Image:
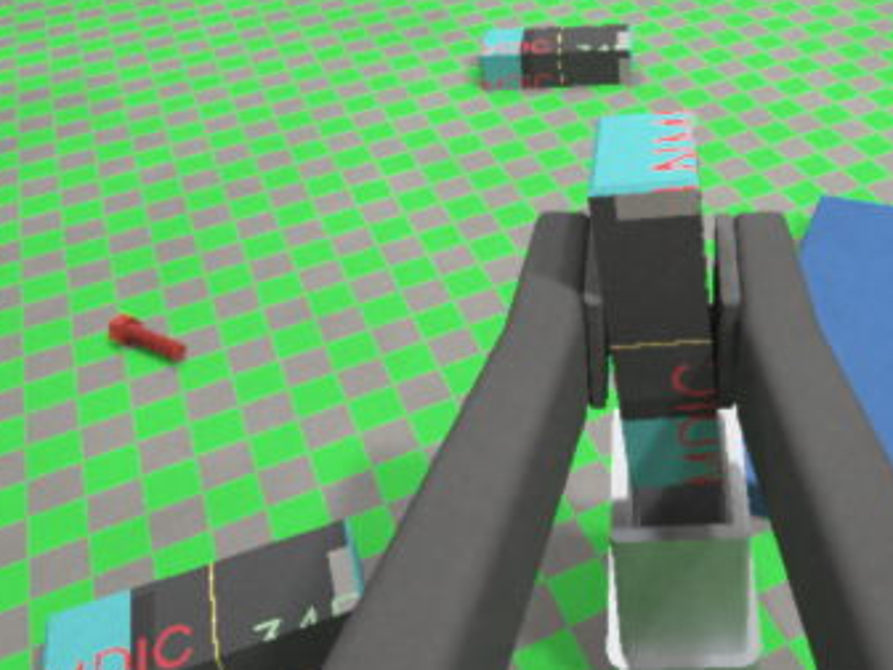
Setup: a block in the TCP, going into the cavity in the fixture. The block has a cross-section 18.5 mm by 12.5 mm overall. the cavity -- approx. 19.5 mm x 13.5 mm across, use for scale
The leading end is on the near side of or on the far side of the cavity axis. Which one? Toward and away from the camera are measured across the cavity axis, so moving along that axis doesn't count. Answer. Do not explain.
Near side
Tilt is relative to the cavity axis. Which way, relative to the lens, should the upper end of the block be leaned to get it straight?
Toward the lens
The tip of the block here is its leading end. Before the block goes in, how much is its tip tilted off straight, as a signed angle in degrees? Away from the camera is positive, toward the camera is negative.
-3.0°
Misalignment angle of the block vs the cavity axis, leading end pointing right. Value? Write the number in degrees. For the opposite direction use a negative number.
3.3
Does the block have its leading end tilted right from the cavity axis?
Yes
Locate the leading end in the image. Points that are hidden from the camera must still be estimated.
(676, 439)
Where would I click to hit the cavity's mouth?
(677, 467)
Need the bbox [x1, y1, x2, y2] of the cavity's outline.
[632, 417, 727, 523]
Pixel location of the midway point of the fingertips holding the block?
(661, 266)
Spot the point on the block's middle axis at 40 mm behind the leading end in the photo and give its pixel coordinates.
(649, 201)
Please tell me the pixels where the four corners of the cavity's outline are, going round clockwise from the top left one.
(633, 420), (719, 417), (727, 519), (632, 523)
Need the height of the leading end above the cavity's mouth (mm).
9 mm
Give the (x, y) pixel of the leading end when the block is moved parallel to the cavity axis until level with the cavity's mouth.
(677, 483)
